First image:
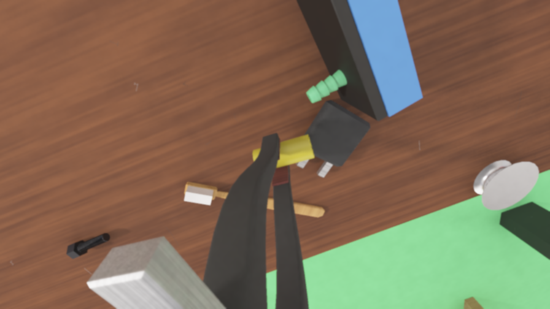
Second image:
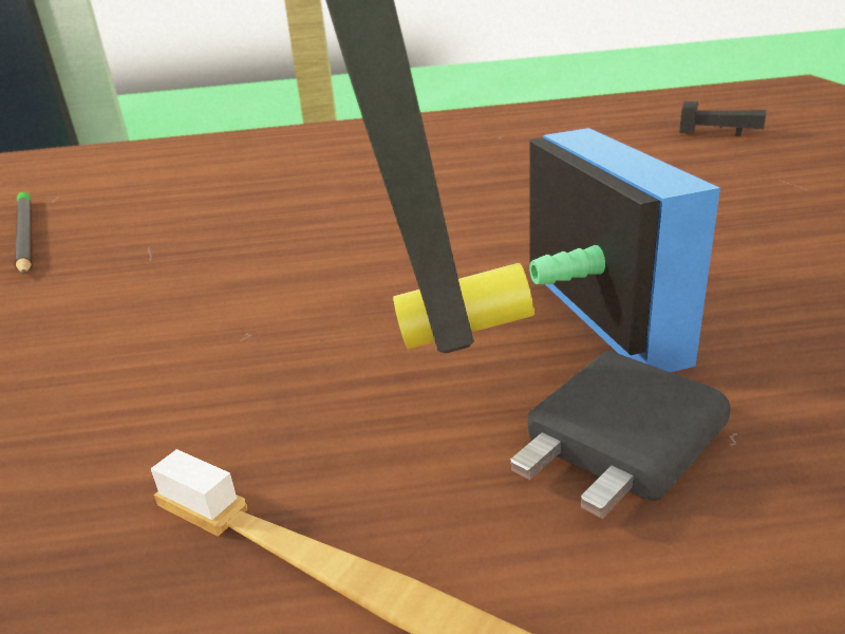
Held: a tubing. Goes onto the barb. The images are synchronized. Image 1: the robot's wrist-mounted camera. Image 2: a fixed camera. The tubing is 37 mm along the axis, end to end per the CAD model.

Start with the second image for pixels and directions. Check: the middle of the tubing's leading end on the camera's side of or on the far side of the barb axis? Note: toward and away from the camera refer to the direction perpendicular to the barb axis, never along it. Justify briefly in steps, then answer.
The second image: leading end at [526, 289], barb at [534, 272]
The first image: leading end at [311, 146], barb at [309, 97]
Let g be the gap along the axis, d the offset away from the second image's camera, and s the offset downward in the second image
s ≈ 4.5 mm
In the second image it looks 3.1 mm out along the axis: 0.93 g + 0.38 d = 3.1
In the first image it looks 26.7 mm across the axis (down is positive): -0.99 d + 0.17 s = 26.7
Solving: g = 14.0 mm, d = -26.2 mm
So: Camera's side

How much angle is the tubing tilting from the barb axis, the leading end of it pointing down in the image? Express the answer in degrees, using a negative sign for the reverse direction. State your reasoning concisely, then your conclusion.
Leading end at [526, 289]
30 mm back along its center line: [424, 316]
If it were straight, that would be at [426, 310]
The difference has a component of 6.2 px down in the image
At about 3.57 px/mm, that's 6.2 / 3.57 = 1.7 mm
Its tail end leans asin(1.7 / 30) = 3° that way, so its leading end points up in the image
So: -3

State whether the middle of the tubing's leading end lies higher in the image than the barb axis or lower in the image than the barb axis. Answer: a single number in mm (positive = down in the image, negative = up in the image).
4.5

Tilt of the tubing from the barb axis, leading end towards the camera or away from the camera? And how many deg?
Towards, 15°
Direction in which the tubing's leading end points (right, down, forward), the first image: [0.95, -0.26, -0.19]
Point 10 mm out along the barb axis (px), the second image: [505, 278]
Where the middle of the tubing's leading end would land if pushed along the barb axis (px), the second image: [571, 279]
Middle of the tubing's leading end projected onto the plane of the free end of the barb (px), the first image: [330, 134]

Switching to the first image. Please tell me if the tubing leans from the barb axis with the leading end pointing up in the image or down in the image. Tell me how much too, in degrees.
Down, 15°

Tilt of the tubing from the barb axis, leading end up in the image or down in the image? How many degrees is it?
Down, 15°
